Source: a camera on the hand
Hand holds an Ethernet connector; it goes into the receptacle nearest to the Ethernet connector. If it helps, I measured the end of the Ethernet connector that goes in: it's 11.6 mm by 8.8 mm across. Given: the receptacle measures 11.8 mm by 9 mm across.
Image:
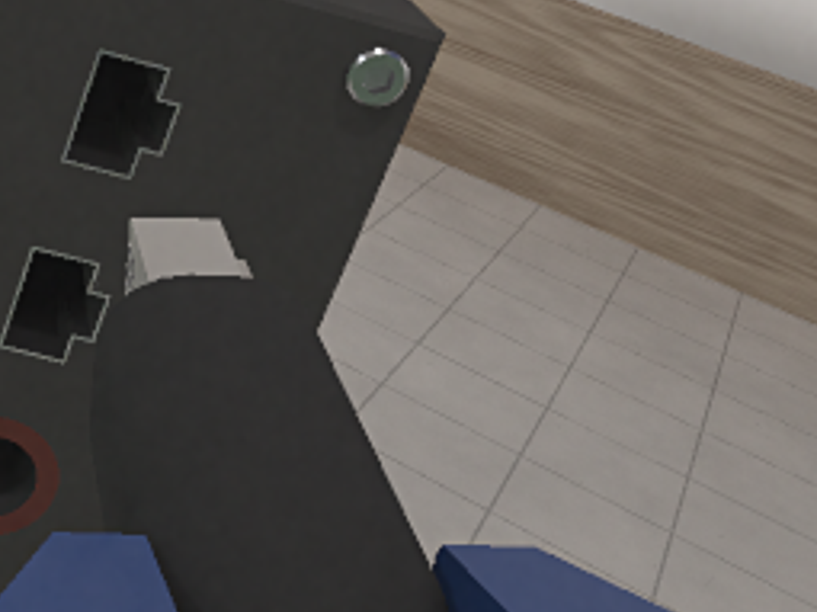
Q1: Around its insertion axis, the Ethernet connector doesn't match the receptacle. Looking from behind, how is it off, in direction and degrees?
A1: Counter-clockwise by 15°

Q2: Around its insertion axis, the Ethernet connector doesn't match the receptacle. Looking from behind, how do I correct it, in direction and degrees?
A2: Clockwise by 15°
